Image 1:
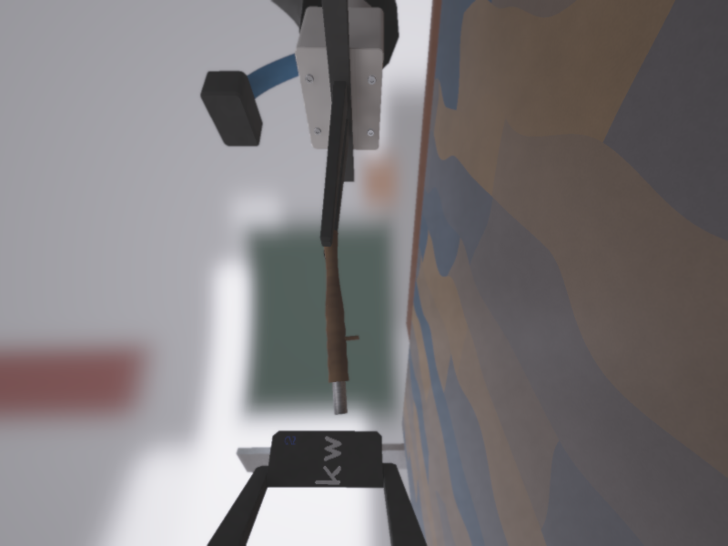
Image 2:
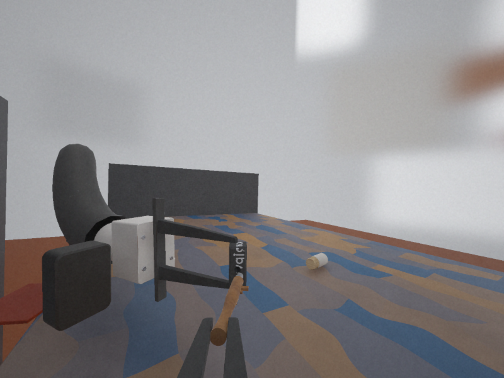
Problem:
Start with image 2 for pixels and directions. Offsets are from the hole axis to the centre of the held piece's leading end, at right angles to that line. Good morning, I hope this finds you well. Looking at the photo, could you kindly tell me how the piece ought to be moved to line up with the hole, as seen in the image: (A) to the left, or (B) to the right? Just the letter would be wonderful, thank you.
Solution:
A
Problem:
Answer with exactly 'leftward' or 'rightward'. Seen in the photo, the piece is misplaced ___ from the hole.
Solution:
rightward
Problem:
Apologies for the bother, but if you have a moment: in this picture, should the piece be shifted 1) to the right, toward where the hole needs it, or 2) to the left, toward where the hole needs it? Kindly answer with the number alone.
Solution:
2
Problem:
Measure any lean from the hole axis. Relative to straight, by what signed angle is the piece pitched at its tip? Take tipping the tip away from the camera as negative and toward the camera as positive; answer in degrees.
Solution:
-6°
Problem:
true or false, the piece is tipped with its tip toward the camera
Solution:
false
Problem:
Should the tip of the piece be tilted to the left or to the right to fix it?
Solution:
The tip should be tilted to the left.
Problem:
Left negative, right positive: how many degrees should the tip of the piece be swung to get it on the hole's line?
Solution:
-8°
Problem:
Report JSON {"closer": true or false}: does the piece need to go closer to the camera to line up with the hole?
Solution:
{"closer": true}
